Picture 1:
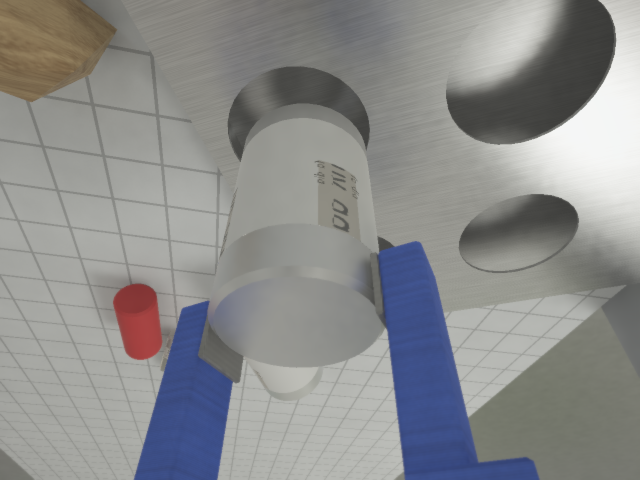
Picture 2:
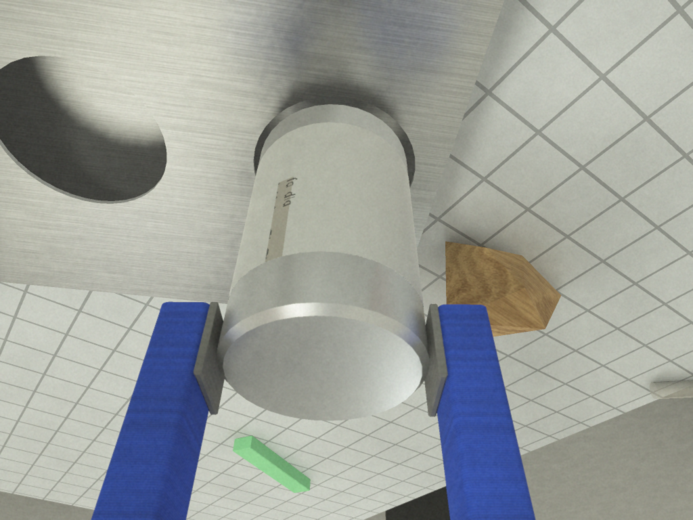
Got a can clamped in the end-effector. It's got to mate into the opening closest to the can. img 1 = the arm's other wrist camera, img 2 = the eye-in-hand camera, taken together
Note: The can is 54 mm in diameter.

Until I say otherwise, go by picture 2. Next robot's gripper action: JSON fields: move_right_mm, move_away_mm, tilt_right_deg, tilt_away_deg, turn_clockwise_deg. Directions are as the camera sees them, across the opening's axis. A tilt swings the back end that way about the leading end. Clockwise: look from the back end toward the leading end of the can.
{"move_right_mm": 0.4, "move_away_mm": 6.8, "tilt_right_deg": 0, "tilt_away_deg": 0, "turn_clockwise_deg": 0}
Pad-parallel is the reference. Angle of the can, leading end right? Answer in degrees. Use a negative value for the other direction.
0
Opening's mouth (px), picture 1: [299, 136]
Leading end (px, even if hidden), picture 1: [305, 157]
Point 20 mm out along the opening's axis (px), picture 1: [297, 162]
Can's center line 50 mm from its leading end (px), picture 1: [301, 238]
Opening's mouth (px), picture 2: [334, 170]
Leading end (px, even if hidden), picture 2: [333, 167]
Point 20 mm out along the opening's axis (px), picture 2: [333, 203]
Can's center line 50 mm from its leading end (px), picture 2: [328, 266]
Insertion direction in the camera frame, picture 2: [0.01, -0.73, 0.69]
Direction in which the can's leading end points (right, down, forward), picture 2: [0.01, -0.73, 0.69]
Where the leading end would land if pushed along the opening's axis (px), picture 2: [334, 156]
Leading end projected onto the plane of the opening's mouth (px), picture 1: [305, 148]
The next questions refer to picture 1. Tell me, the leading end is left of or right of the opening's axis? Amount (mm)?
Right, 3.4 mm
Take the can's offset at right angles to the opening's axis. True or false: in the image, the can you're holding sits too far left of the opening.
False
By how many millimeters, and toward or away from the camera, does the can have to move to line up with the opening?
5.9 mm toward the camera.
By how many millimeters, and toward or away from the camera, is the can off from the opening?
5.9 mm away from the camera.
